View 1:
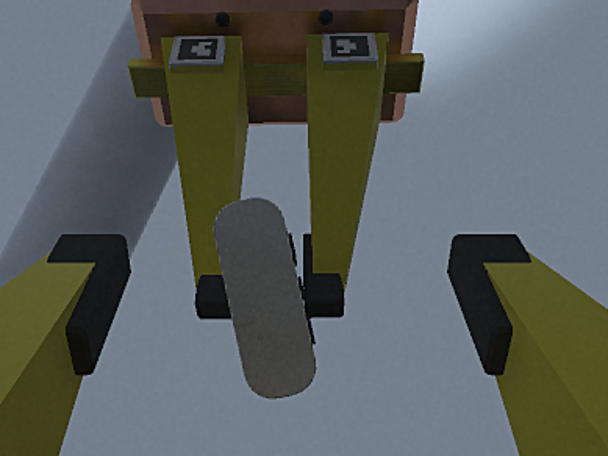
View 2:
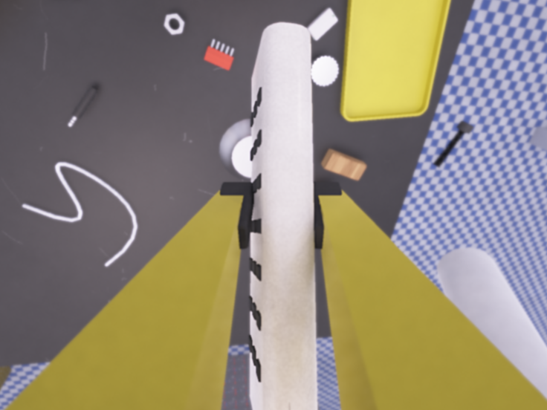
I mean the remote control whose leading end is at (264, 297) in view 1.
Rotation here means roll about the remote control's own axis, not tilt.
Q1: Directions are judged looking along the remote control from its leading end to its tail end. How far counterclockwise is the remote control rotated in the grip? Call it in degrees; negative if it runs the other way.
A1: 12
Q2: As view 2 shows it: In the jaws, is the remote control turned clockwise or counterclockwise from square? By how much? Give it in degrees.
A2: clockwise, 12°
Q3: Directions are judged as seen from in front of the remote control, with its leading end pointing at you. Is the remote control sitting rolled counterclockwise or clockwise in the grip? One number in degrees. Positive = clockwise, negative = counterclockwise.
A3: -12
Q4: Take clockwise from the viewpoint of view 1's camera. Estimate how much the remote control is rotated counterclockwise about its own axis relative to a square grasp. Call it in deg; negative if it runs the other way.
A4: 12
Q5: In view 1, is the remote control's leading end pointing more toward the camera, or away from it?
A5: toward
